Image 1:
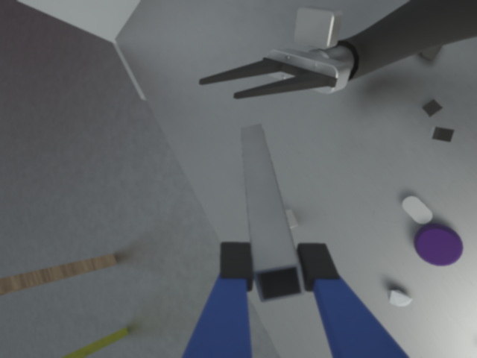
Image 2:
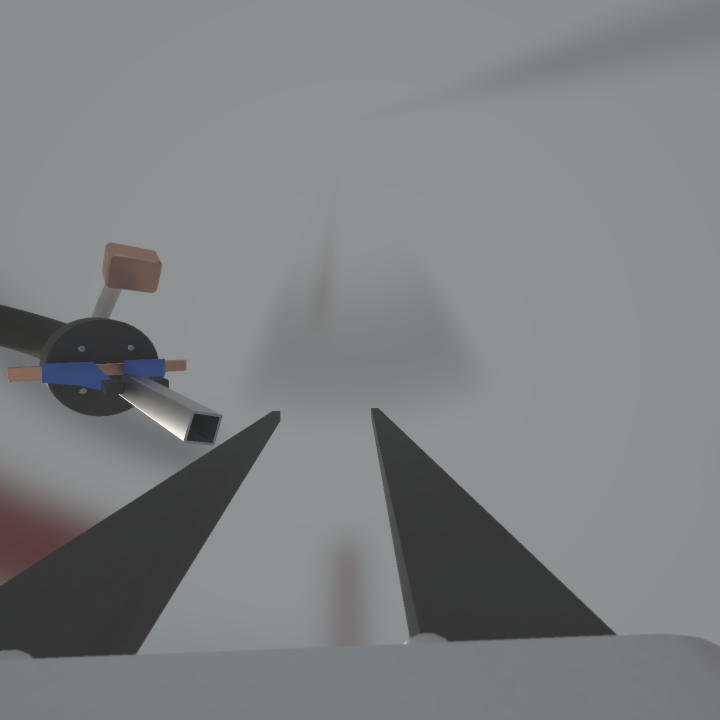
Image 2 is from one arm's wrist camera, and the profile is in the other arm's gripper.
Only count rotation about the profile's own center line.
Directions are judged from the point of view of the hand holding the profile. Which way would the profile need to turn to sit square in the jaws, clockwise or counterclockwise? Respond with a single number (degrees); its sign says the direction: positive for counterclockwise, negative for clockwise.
-16
